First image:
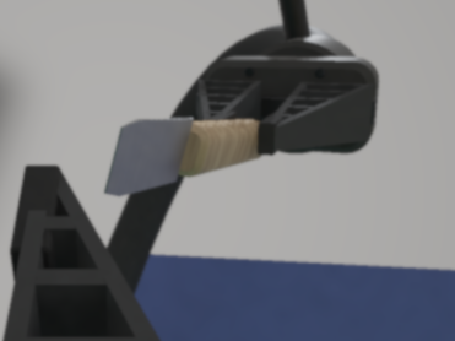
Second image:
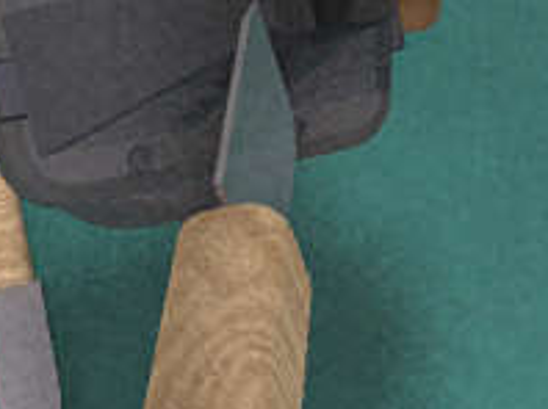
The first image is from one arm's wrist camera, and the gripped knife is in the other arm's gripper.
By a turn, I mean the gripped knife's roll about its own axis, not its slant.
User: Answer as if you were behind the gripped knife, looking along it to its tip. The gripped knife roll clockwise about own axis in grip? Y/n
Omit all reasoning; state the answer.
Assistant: No
